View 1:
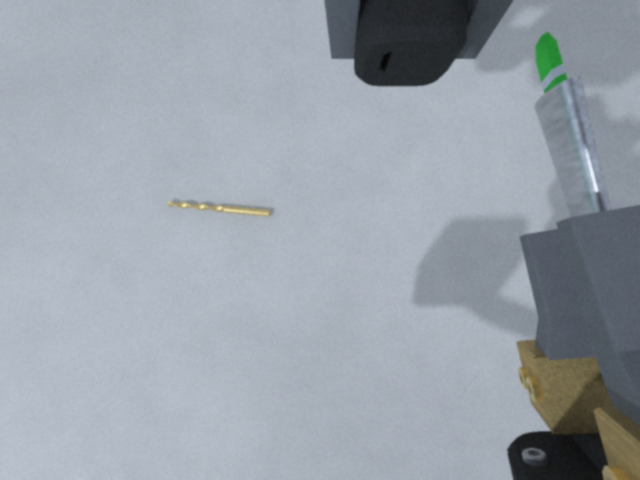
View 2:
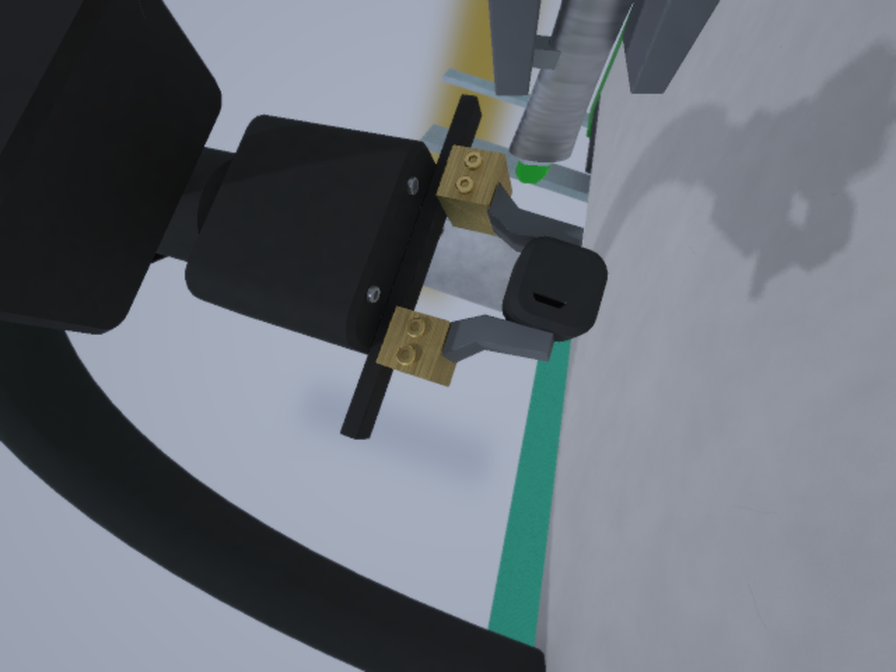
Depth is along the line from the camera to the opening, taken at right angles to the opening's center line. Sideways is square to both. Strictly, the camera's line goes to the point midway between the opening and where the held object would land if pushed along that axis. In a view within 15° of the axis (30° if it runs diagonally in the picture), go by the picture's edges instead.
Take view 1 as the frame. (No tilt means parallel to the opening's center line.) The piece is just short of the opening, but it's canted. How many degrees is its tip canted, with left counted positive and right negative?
+12.5°
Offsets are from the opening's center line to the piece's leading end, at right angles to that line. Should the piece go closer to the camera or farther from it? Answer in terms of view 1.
Farther
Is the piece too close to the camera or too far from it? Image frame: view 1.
Too close
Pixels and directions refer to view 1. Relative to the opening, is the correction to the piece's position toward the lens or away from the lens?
Away from the lens
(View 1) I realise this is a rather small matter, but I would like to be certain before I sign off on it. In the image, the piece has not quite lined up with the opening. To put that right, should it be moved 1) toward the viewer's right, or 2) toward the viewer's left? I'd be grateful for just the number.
2
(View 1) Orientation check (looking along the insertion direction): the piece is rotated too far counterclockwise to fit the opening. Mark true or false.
True
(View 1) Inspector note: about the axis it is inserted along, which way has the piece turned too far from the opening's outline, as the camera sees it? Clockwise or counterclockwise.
counterclockwise
